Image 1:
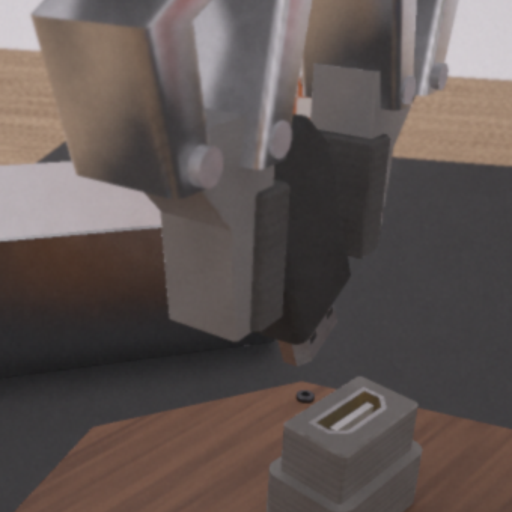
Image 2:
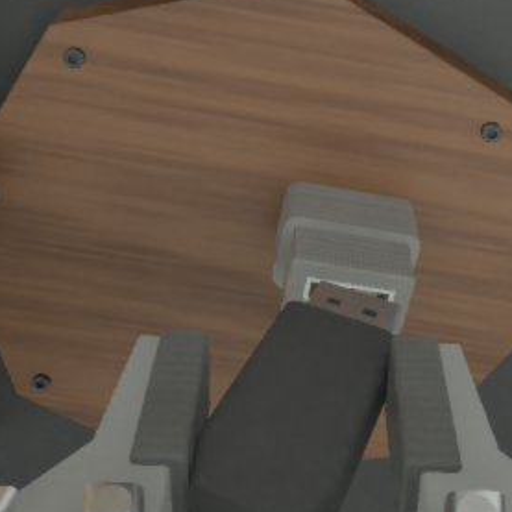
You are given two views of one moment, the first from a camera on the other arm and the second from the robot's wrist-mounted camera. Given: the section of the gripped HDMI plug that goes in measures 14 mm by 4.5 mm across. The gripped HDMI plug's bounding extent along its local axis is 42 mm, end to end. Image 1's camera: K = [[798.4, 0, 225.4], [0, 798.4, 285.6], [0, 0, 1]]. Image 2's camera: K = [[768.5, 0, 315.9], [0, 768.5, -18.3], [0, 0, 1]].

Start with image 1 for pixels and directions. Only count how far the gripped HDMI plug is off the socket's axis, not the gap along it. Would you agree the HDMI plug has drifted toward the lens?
No
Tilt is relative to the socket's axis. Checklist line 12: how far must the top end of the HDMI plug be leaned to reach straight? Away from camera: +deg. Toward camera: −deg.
20°
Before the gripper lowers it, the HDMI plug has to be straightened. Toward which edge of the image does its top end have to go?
Right
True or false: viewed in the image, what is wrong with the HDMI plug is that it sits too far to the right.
False
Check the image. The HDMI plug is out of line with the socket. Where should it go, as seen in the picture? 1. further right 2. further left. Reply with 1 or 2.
1
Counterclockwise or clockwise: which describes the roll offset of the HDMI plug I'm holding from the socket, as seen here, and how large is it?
Counterclockwise, 9°.
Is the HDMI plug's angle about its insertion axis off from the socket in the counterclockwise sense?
Yes.
